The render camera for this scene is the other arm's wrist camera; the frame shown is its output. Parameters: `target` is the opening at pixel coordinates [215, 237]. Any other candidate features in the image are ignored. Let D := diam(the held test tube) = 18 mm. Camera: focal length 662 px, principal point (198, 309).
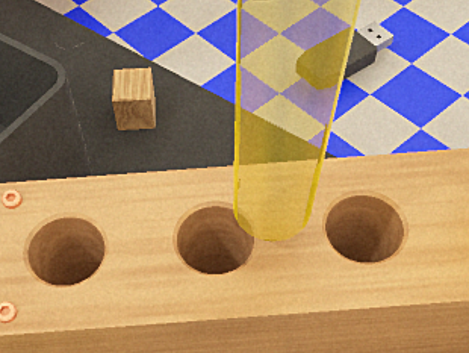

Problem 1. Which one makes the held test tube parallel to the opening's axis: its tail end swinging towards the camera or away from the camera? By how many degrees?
away, 1.3°

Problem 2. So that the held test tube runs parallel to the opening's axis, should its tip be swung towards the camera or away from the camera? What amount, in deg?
towards, 1.3°

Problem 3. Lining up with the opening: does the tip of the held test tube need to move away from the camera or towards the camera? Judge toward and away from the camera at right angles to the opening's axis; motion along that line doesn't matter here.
towards

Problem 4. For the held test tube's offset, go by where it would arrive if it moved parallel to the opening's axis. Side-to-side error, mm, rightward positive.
13.1 mm

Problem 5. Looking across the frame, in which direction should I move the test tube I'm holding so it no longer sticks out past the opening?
To the left.
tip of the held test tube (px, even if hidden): (271, 208)
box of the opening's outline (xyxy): [176, 204, 254, 272]
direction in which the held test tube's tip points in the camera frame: [0.04, 0.37, 0.93]
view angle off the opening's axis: 29.1°

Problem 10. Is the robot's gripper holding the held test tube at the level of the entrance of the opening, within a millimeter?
no
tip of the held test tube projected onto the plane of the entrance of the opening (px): (269, 230)
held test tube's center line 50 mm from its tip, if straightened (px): (293, 46)
